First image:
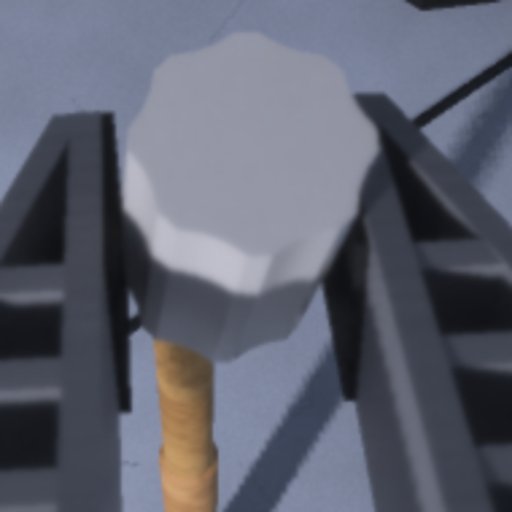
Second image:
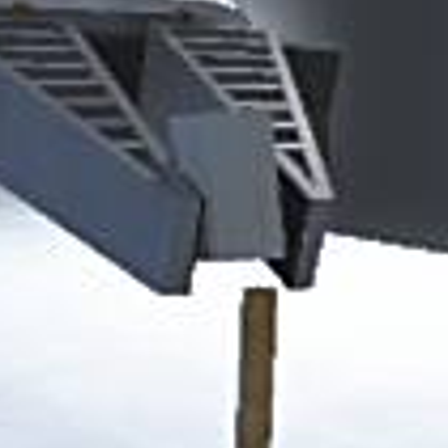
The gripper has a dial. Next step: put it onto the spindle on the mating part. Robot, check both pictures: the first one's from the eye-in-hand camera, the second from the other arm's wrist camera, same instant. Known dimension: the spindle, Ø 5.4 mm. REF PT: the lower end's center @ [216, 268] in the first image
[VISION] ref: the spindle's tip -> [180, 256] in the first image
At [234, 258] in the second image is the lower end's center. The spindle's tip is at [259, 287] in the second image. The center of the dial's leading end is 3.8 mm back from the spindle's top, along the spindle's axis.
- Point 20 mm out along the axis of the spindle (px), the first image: [174, 111]
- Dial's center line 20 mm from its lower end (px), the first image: [251, 144]
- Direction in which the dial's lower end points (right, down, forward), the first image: [-0.01, 0.39, 0.92]
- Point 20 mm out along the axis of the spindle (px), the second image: [264, 146]
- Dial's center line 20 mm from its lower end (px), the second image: [221, 118]
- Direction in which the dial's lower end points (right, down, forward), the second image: [0.09, 1.00, 0.00]
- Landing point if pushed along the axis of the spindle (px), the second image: [234, 284]
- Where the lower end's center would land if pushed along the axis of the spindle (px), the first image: [216, 290]

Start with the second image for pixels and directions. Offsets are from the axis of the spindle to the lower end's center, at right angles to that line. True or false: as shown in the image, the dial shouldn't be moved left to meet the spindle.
True

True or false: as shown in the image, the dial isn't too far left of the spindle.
False

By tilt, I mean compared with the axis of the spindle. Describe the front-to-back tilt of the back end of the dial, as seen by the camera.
Leaning away from the camera

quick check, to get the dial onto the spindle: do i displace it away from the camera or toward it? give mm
toward the camera, 1.8 mm

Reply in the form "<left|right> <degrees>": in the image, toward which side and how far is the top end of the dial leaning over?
left 7.0
